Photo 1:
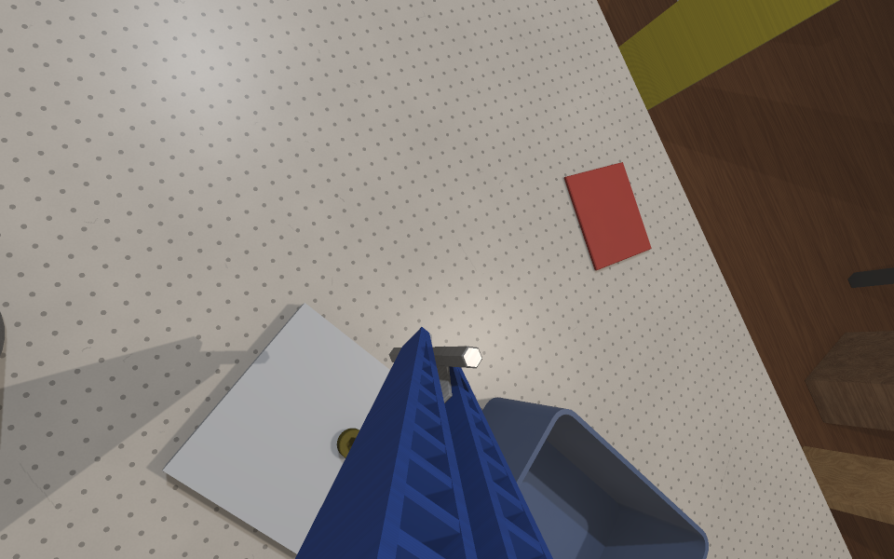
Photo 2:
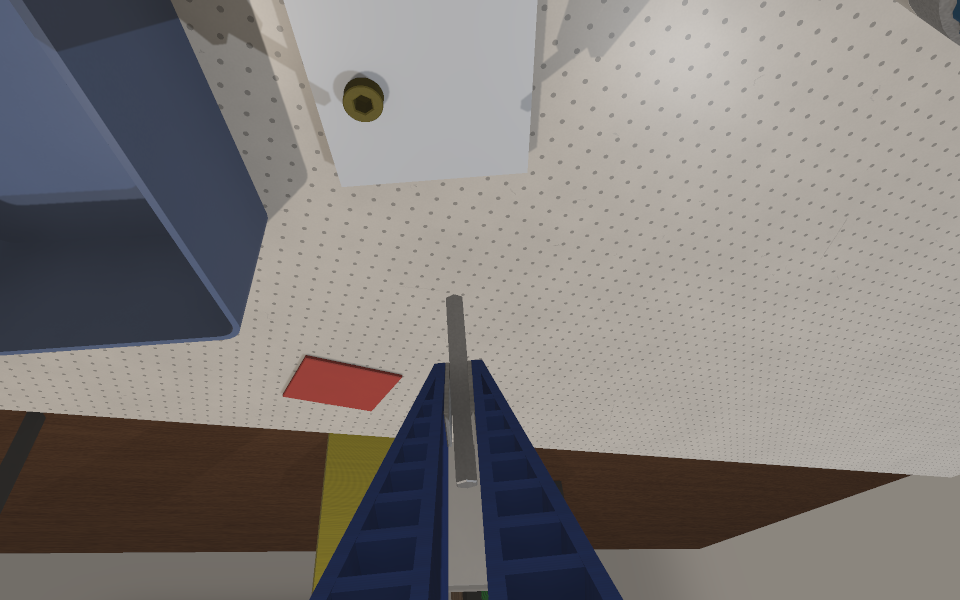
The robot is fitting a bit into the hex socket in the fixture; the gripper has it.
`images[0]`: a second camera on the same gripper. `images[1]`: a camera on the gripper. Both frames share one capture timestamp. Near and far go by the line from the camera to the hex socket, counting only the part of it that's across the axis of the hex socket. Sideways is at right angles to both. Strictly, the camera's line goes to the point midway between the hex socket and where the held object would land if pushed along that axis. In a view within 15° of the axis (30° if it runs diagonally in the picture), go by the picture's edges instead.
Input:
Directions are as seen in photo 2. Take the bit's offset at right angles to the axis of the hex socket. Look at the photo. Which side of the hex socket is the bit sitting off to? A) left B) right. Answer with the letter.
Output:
B
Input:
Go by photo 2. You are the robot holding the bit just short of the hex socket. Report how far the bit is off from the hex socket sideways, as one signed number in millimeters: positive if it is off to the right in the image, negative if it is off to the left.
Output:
+30.6 mm
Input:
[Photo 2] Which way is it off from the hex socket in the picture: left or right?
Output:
Right
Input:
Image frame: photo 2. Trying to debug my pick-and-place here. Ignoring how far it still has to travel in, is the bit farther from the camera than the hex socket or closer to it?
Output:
Farther
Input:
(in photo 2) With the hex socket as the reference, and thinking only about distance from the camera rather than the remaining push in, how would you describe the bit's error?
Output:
Further from the camera than the target
